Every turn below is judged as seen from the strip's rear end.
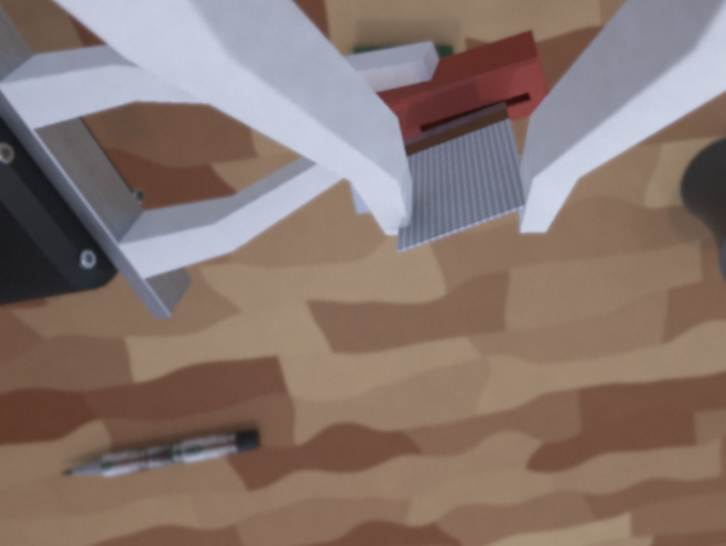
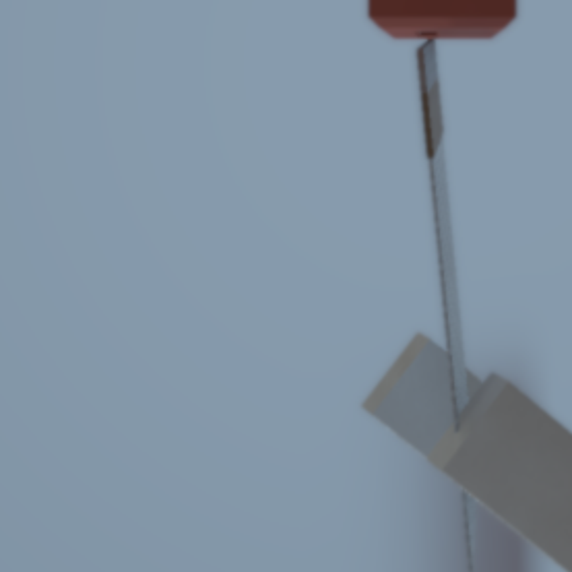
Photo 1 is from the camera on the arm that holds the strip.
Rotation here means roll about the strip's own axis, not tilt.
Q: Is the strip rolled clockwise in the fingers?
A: No
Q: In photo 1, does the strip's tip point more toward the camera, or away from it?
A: Away
